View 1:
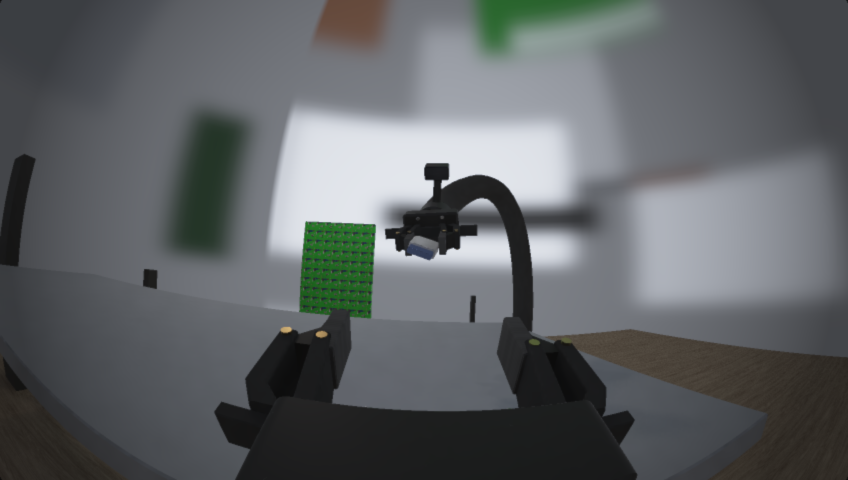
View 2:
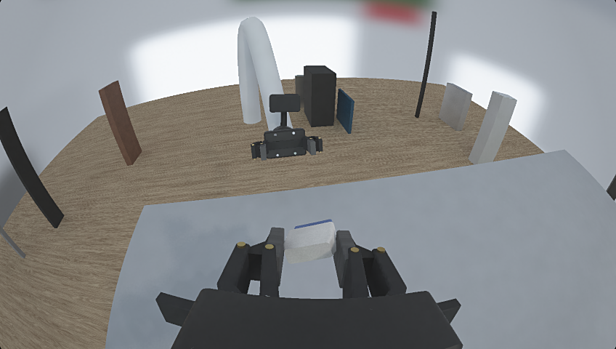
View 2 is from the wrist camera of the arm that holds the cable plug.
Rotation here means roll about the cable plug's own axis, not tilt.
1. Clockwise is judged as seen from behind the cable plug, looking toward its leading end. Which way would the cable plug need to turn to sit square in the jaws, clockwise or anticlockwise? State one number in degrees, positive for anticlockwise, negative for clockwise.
-19.4
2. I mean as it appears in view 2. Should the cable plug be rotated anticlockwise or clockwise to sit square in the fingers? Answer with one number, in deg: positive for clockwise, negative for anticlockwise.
19.4
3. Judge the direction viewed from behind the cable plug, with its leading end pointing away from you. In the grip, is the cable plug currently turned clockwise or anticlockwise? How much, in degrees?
anticlockwise, 19.4°
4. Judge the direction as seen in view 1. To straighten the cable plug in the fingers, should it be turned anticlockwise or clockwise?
anticlockwise
